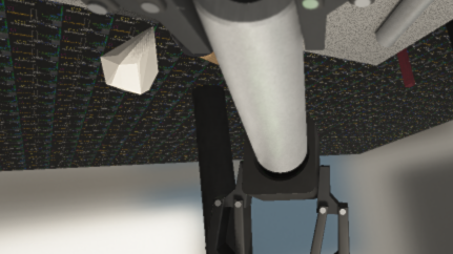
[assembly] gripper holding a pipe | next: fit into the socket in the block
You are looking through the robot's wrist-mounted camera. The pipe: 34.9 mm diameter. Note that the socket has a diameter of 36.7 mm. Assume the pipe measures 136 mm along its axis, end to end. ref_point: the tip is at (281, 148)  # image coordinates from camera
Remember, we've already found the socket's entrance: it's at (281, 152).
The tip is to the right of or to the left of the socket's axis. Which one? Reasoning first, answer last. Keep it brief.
Tip at (281, 148), socket at (281, 152)
Gap along the axis ≈ 13.5 mm
Pushed straight in, it lands at (284, 152)
Its miss has a component of 3.4 px to the right
Scale that way ≈ 1.39 px/mm
Offset = 3.4 / 1.39 = 2.4 mm
Answer: right
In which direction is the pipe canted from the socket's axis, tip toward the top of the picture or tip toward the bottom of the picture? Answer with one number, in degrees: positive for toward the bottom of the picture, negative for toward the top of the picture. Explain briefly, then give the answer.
Tip at (281, 148)
50 mm back along its center line: (273, 112)
If it were straight, that would be at (265, 126)
The difference has a component of 14.4 px toward the top of the picture
At about 1.74 px/mm, that's 14.4 / 1.74 = 8.3 mm
Its tail end leans asin(8.3 / 50) = 10° that way, so its tip points toward the bottom of the picture
Answer: 10
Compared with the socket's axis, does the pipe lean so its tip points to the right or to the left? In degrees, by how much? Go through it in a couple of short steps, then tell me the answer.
Tip at (281, 148)
50 mm back along its center line: (273, 112)
If it were straight, that would be at (265, 126)
The difference has a component of 7.4 px to the right
At about 1.83 px/mm, that's 7.4 / 1.83 = 4.0 mm
Its tail end leans asin(4.0 / 50) = 5° that way, so its tip points to the left
Answer: 5° left
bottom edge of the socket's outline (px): (279, 178)
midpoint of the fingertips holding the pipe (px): (259, 31)
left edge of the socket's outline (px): (255, 152)
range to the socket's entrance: 25.2 cm
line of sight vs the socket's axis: 16°
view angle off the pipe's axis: 24°
